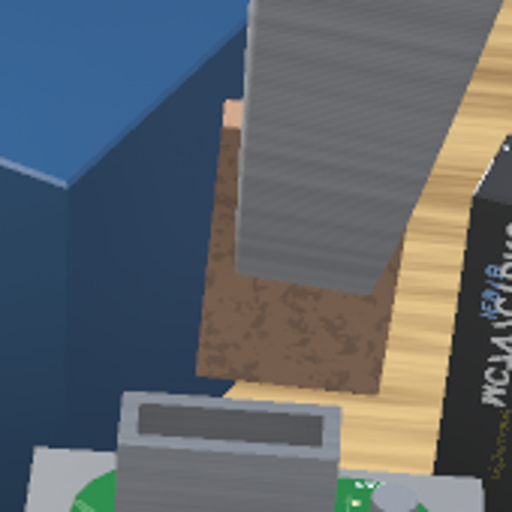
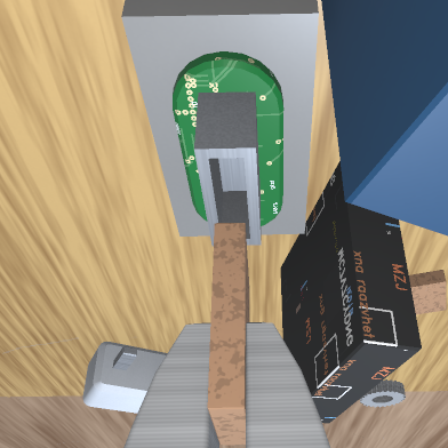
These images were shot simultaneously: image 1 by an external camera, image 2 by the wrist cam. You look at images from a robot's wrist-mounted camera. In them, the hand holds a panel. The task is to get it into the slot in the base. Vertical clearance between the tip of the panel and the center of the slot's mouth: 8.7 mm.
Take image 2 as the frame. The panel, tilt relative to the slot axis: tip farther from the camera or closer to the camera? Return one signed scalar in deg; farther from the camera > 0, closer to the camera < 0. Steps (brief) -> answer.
If it were straight, the panel would be seen about 54° from end-on
It's seen about 56° from end-on
Its rear end leans 56 - 54 = 2° farther from the camera, so its tip points closer to the camera
Final answer: -2

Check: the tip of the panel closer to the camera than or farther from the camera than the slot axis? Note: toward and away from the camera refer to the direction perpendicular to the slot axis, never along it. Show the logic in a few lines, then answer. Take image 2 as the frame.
Image 2: tip at (233, 257), slot at (231, 202)
Image 1: tip at (287, 373), slot at (230, 424)
Let g be the gap along the axis, d the offset away from image 2's camera, and s the offset to the right in image 2
s ≈ 0.7 mm
In image 2 it looks 11.0 mm out along the axis: 0.74 g + 0.67 d = 11.0
In image 1 it looks 6.8 mm across the axis (right is positive): 1.0 d + 0.1 s = 6.8
Solving: g = 8.8 mm, d = 6.7 mm
Final answer: Farther

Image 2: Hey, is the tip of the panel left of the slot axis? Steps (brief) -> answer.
Tip at (233, 257), slot at (231, 202)
Gap along the axis ≈ 8.7 mm
Pushed straight in, it lands at (234, 224)
Its miss has a component of 3.3 px right
Scale that way ≈ 4.78 px/mm
Offset = 3.3 / 4.78 = 0.7 mm
Final answer: No

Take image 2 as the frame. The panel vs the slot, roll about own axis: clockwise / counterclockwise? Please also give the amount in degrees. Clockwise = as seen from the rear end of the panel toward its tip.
1 deg clockwise
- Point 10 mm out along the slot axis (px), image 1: (234, 361)
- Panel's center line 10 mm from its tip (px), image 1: (296, 308)
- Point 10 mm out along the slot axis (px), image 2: (230, 241)
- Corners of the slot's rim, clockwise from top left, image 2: (208, 158), (243, 157), (250, 238), (221, 239)
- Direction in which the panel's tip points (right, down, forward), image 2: [-0.03, -0.89, 0.46]
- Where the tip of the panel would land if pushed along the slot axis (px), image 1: (282, 428)
